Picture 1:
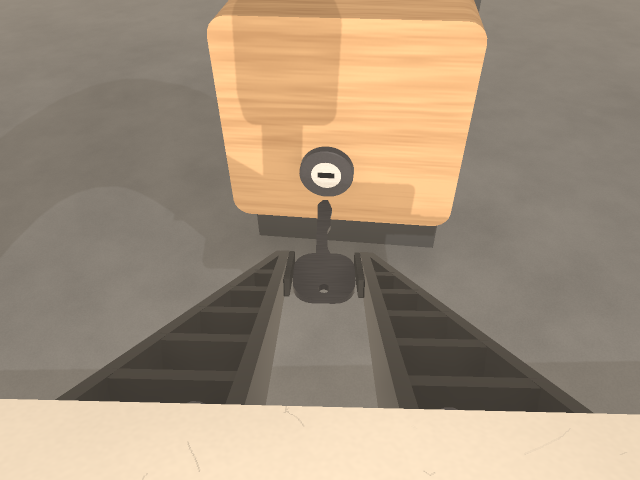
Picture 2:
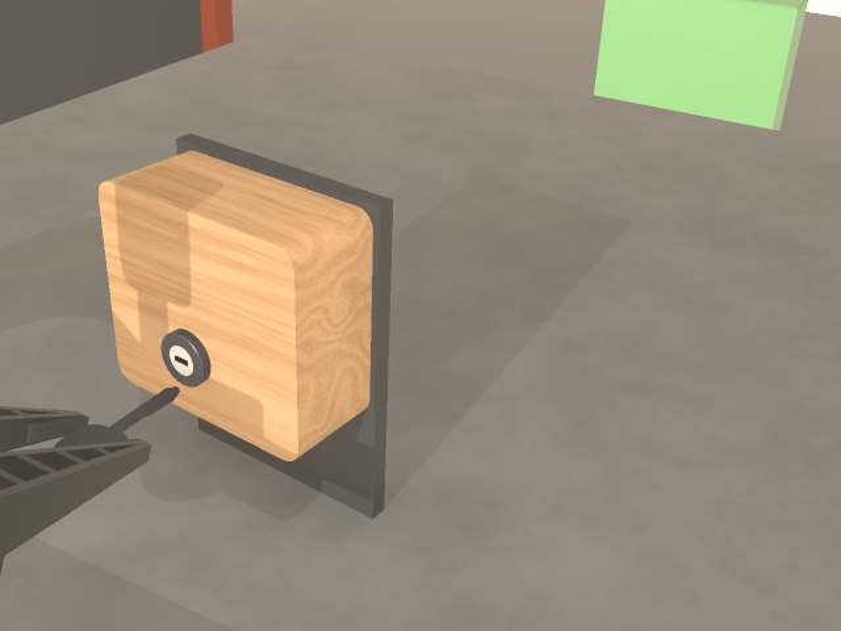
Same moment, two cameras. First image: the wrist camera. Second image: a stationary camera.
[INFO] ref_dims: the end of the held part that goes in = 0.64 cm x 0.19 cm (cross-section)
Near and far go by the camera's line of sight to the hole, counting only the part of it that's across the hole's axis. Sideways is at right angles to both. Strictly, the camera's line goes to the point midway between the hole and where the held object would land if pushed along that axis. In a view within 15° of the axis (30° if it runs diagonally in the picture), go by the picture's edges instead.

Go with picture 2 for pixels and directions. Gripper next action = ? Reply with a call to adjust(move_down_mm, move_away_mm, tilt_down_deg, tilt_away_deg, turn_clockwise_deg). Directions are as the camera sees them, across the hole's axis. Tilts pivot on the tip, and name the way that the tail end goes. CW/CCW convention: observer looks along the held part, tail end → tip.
adjust(-8.6, -7.1, -4, 4, -1)
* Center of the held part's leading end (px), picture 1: (325, 201)
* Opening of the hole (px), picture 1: (326, 175)
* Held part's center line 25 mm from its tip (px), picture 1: (324, 241)
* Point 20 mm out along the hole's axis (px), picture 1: (320, 205)
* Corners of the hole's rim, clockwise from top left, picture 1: (317, 172), (334, 173), (334, 178), (317, 177)
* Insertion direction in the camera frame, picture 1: [0.13, -0.67, 0.73]
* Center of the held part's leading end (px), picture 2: (177, 389)
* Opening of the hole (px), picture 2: (181, 360)
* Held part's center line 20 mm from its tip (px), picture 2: (140, 415)
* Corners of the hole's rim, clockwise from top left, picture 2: (174, 354), (187, 361), (188, 366), (175, 360)
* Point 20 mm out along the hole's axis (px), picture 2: (139, 383)
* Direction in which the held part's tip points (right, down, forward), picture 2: [0.49, -0.41, 0.77]
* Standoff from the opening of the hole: 3.0 mm
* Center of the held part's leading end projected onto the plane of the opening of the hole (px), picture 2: (183, 385)
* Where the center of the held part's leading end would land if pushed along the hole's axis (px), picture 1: (326, 197)
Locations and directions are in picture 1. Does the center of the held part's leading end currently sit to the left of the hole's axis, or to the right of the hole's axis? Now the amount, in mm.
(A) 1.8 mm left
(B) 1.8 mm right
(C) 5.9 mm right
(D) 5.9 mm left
B
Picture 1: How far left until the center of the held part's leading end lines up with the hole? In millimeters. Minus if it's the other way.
1.8
